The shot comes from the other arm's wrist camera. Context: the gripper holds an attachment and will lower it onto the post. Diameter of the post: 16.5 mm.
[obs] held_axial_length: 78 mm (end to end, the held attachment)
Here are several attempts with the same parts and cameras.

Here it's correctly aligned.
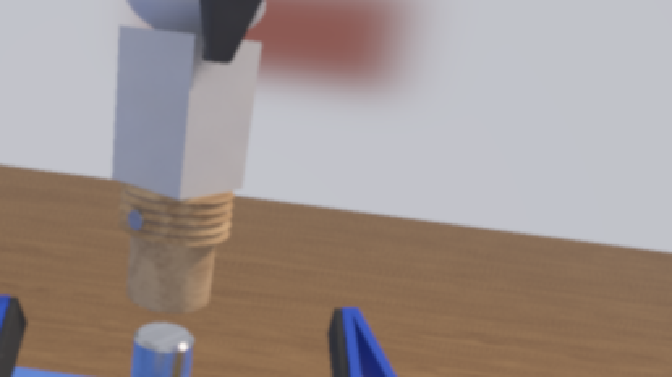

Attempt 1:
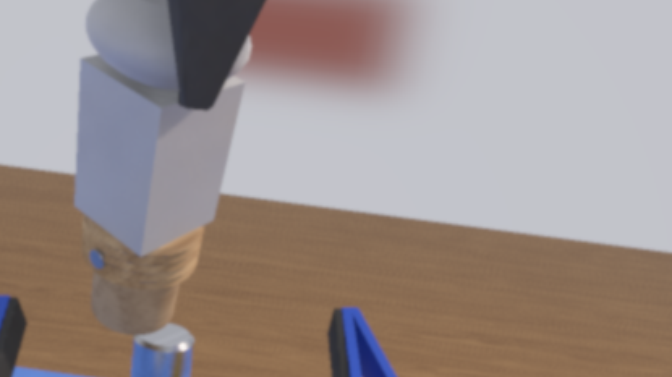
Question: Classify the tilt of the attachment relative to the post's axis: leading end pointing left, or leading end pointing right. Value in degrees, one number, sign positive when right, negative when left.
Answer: -3
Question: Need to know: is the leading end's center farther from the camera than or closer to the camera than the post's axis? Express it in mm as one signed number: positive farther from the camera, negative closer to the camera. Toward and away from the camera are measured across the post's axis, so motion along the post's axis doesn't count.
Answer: -1
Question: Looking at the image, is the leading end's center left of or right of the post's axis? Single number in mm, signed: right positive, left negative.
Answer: -9
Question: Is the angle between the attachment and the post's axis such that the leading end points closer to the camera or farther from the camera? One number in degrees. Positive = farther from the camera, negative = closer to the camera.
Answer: 20
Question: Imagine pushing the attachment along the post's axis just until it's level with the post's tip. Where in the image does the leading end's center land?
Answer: (131, 332)
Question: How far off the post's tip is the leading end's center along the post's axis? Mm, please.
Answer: 8 mm

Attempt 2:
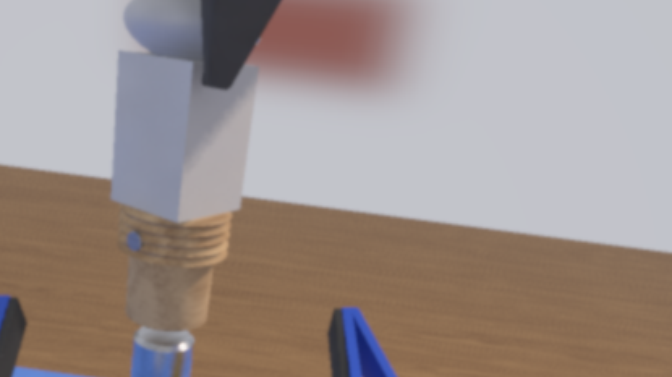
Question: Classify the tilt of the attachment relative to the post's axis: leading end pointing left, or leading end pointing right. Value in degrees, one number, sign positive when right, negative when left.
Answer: 0
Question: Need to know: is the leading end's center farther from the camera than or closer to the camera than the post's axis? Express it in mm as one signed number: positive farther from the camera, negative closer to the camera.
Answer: 0
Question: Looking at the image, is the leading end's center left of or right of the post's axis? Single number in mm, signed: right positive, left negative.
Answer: 0
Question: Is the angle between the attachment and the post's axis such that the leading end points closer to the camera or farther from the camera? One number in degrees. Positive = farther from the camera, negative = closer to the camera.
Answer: 0
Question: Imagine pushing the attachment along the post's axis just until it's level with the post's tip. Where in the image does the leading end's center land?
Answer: (164, 334)
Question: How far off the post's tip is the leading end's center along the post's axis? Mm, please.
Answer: 6 mm

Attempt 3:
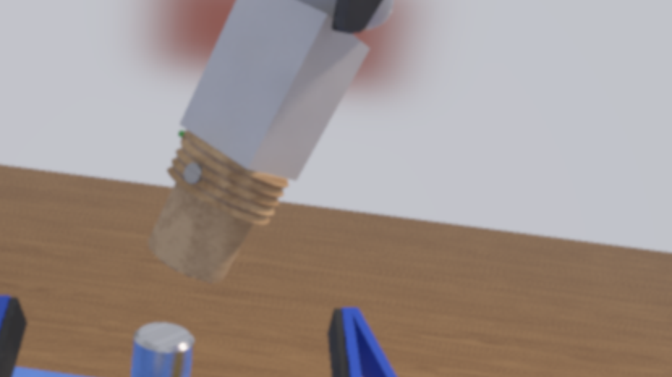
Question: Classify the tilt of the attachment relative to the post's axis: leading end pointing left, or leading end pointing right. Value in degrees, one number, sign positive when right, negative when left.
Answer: -20
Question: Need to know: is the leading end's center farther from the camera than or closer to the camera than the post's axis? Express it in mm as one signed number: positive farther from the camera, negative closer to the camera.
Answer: 0
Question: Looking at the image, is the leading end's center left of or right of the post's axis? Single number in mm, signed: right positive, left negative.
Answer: 4
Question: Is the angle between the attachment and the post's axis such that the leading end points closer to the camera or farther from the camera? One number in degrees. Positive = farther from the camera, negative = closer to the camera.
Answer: 1
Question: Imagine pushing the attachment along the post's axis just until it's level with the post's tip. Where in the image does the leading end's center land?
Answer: (178, 335)
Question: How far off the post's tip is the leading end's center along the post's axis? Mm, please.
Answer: 22 mm

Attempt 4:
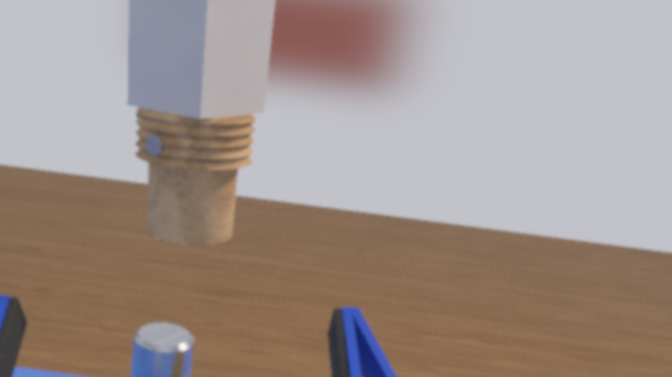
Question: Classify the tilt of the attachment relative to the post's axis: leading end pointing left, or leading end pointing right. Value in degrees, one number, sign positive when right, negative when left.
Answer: 2
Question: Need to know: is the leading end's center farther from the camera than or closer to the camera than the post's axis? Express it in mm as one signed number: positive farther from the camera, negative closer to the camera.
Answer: 1
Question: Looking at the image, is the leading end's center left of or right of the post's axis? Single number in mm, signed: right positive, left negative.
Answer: 4
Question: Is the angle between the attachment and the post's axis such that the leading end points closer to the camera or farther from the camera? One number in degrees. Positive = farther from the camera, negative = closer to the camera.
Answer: 1
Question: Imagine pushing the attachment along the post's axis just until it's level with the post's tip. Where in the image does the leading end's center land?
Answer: (179, 334)
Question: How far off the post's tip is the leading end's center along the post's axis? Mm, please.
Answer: 29 mm

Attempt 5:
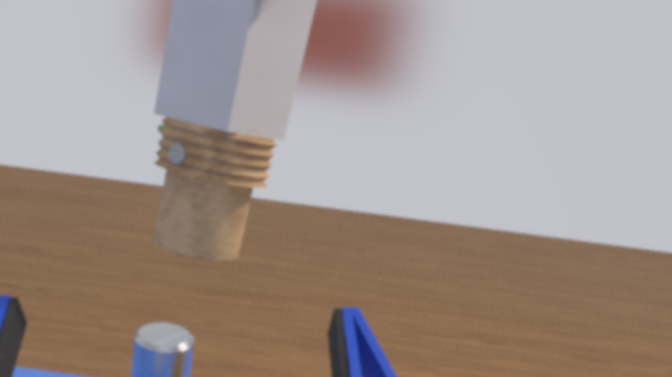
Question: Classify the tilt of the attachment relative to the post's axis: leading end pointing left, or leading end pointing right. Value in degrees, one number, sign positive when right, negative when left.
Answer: -5
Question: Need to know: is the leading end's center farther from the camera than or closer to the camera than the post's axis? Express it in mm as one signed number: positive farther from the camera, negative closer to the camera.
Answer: -1
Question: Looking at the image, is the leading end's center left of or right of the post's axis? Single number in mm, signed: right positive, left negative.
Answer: 6
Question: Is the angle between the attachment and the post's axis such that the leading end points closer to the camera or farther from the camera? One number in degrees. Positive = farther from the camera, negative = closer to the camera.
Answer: -5
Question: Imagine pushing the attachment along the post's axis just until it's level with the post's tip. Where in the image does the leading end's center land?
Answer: (186, 338)
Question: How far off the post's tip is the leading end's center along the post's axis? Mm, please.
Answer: 26 mm

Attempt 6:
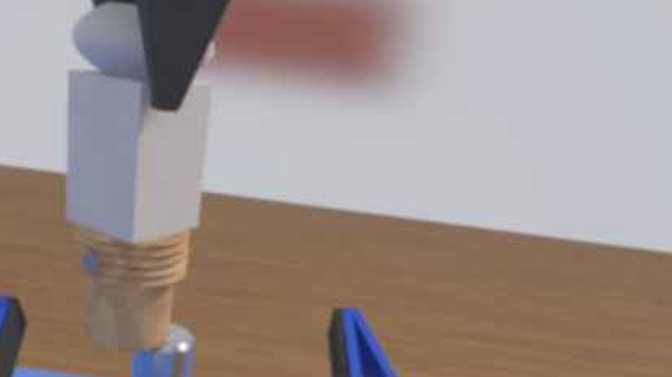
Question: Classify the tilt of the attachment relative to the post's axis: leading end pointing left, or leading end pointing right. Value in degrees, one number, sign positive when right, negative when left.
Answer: 0
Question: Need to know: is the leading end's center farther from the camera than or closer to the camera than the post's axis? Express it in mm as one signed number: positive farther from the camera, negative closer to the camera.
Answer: -3
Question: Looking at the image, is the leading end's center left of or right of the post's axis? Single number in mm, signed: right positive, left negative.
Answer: -10
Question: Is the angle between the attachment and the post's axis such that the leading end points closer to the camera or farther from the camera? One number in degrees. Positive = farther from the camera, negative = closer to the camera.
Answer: 0
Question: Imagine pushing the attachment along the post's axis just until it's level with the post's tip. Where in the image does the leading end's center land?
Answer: (127, 336)
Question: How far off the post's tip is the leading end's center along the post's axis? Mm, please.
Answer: 1 mm
